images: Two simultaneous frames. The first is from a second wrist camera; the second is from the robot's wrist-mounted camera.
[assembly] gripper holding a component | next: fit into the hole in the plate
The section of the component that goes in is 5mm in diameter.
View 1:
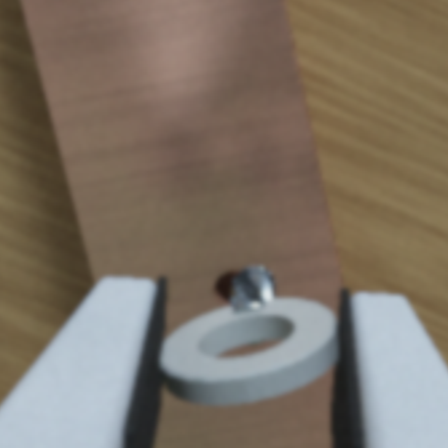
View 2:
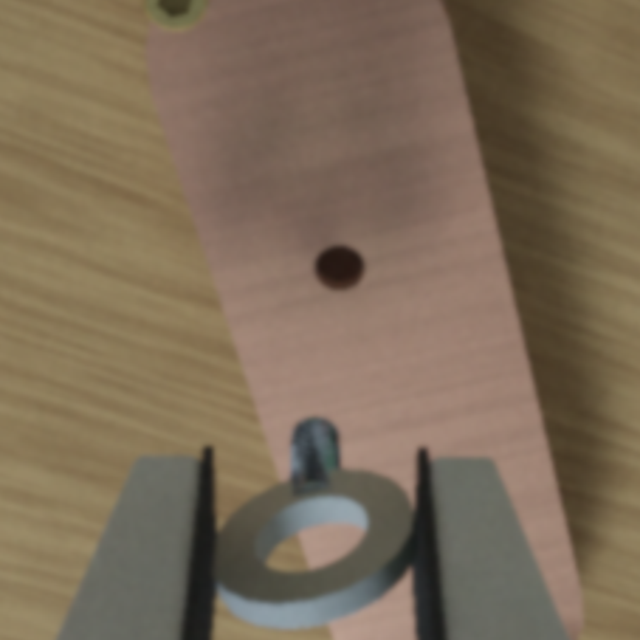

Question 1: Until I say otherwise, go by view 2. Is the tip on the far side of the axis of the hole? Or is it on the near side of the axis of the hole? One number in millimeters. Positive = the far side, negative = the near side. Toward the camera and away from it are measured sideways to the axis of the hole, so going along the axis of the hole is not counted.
+8.7
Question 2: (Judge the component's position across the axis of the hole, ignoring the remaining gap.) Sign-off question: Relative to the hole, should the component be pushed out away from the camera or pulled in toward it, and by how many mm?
In toward the camera, 8.7 mm
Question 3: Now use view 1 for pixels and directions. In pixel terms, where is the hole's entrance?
(235, 290)
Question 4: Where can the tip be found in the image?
(254, 284)
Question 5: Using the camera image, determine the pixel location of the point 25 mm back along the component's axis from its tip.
(247, 379)
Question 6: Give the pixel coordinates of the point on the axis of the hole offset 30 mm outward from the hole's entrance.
(225, 394)
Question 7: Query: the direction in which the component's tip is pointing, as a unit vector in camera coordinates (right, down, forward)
[0.00, -0.32, 0.95]
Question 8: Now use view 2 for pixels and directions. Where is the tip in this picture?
(315, 436)
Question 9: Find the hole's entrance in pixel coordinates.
(339, 268)
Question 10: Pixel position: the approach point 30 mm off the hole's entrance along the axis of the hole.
(342, 420)
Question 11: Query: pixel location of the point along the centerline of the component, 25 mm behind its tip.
(315, 598)
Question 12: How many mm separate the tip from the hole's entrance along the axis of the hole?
19.2 mm
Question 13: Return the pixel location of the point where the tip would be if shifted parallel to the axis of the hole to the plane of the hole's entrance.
(316, 339)
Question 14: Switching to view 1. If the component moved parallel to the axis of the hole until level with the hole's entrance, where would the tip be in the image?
(258, 227)
